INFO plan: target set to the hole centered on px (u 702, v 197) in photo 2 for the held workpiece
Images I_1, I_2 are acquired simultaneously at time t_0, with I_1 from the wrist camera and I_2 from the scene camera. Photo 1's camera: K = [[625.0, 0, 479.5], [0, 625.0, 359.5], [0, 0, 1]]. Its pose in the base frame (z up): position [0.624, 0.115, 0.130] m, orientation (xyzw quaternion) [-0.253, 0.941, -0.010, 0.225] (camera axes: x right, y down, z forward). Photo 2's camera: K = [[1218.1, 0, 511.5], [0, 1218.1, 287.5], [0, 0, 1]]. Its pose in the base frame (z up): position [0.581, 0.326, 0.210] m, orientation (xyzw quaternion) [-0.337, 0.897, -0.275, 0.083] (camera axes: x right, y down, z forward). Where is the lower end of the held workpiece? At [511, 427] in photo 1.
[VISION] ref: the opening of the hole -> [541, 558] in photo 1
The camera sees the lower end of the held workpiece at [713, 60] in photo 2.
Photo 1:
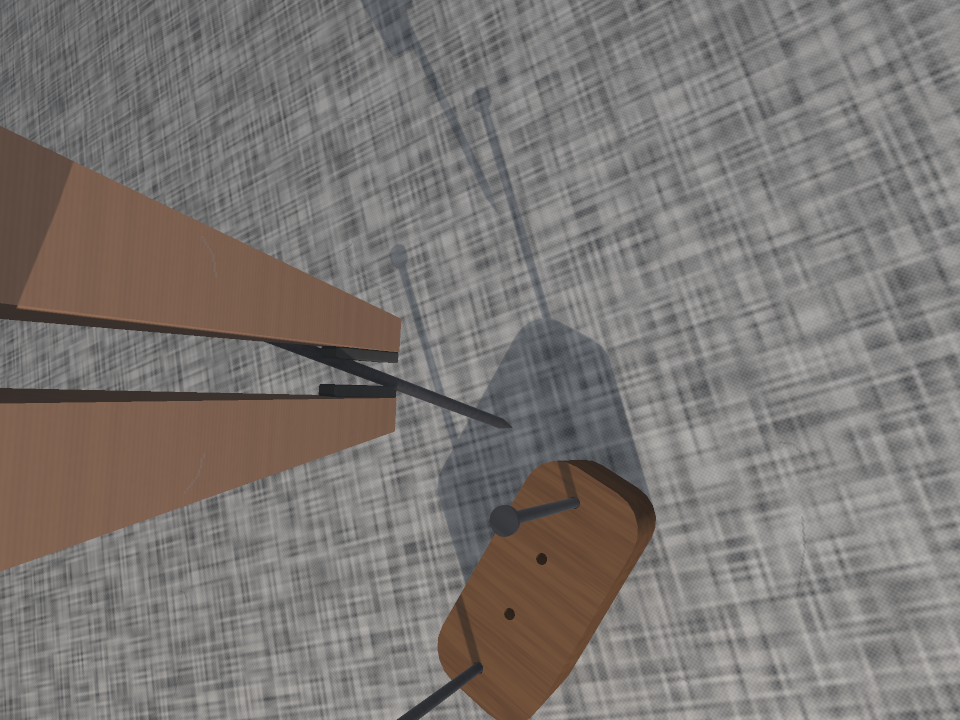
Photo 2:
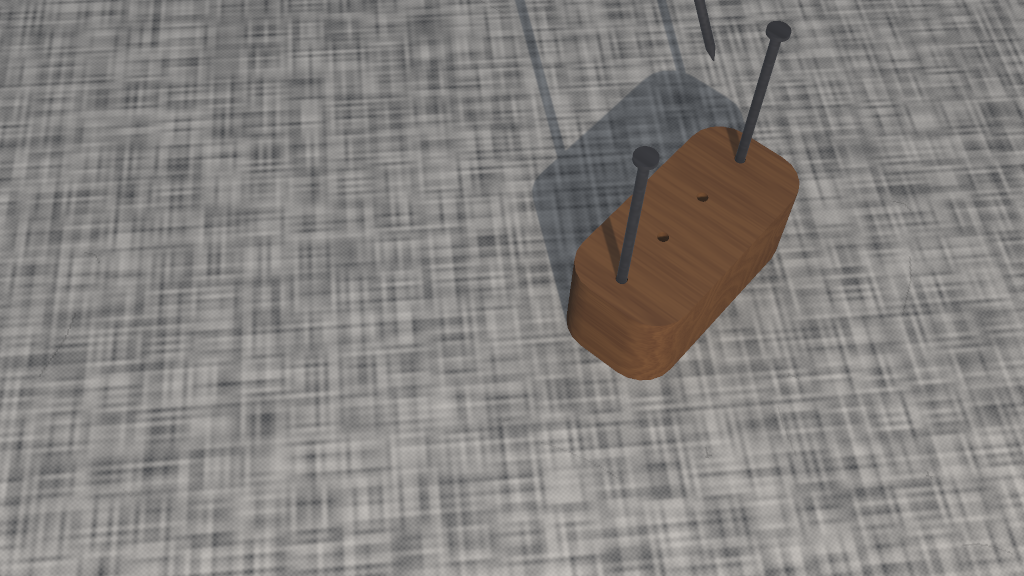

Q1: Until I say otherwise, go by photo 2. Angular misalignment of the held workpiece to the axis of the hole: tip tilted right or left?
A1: Right
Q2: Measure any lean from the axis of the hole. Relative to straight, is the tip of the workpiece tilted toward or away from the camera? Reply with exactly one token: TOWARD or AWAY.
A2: TOWARD
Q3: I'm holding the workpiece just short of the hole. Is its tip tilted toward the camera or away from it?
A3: Toward the camera.
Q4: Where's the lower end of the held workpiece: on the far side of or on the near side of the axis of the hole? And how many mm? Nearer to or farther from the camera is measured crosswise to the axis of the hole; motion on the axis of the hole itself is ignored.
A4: Far side, 29.3 mm
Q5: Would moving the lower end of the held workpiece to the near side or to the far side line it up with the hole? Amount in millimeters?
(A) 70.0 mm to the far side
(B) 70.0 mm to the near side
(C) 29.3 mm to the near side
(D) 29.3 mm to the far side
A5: C
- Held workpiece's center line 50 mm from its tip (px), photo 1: [309, 351]
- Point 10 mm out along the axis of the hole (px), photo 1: [526, 566]
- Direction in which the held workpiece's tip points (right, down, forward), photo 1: [0.71, 0.32, 0.62]
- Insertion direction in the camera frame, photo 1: [0.42, 0.13, 0.90]
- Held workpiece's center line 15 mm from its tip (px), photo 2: [700, 4]
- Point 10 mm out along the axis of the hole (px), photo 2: [709, 169]
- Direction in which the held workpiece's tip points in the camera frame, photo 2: [0.30, 0.74, 0.60]
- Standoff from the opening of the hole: 13.9 mm
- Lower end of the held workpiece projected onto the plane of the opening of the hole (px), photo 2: [703, 100]
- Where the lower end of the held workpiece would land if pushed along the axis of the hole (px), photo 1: [533, 429]
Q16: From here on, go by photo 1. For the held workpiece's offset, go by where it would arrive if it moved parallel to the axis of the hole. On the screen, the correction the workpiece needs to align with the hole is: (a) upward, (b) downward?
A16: (b) downward
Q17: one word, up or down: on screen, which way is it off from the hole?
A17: up
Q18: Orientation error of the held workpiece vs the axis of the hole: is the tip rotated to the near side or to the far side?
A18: Near side
